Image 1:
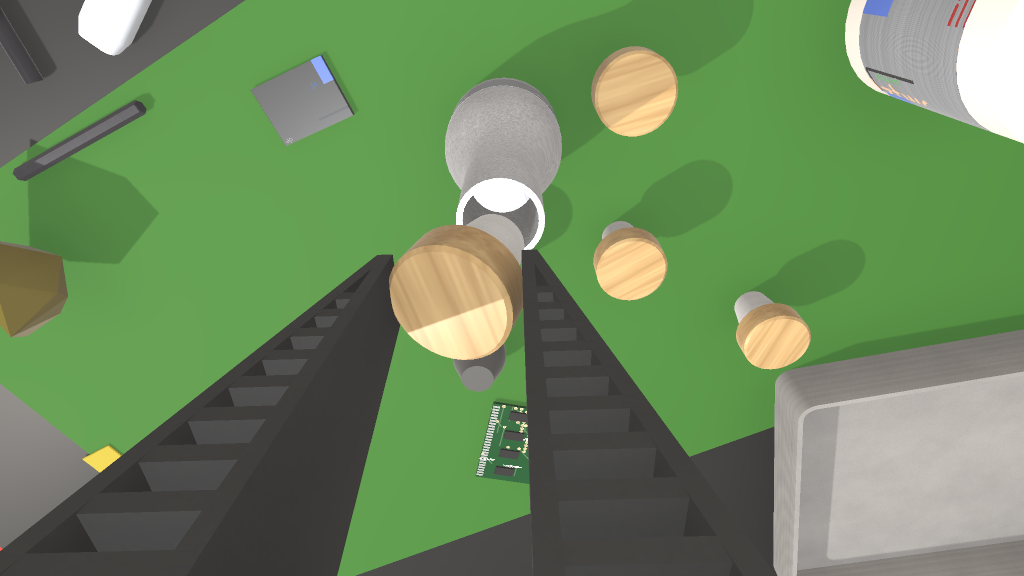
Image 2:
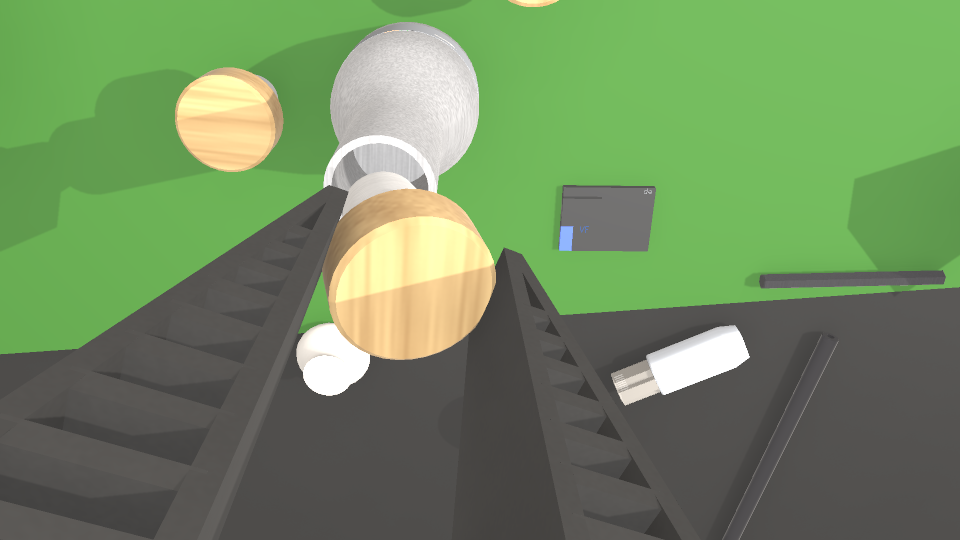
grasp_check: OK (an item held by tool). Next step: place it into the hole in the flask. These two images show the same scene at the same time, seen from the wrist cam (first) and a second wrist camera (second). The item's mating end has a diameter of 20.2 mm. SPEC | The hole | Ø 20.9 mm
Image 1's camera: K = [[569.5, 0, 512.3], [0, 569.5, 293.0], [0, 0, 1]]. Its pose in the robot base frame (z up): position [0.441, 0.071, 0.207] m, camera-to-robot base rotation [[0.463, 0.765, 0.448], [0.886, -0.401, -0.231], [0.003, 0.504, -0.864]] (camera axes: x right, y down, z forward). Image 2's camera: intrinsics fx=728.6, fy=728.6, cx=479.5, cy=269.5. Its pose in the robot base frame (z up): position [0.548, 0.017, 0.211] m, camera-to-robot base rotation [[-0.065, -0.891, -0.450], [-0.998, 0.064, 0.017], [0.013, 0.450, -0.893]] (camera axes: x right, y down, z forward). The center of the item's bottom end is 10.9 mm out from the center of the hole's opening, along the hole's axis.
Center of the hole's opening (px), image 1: [500, 221]
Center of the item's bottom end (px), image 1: [495, 241]
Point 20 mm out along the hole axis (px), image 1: [499, 253]
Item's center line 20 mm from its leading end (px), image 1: [468, 278]
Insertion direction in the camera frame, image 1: [0.00, -0.50, 0.86]
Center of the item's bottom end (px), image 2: [381, 206]
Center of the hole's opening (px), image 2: [380, 190]
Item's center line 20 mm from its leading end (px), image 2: [400, 256]
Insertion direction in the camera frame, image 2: [-0.01, -0.45, 0.89]
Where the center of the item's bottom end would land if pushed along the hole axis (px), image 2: [386, 187]
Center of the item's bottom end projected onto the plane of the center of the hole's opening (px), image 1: [496, 224]
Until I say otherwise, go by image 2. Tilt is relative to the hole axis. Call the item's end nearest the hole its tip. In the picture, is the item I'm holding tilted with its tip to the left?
Yes
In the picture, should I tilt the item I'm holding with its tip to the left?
No
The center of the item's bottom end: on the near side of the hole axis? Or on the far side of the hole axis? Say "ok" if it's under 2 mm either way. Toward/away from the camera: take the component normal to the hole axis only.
ok
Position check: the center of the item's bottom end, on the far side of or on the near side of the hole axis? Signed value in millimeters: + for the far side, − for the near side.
-1.0
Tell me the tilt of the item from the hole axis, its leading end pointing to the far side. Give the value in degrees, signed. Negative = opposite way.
0
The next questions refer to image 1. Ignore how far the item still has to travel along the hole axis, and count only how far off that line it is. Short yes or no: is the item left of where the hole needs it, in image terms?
Yes
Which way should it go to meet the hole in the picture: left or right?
Right
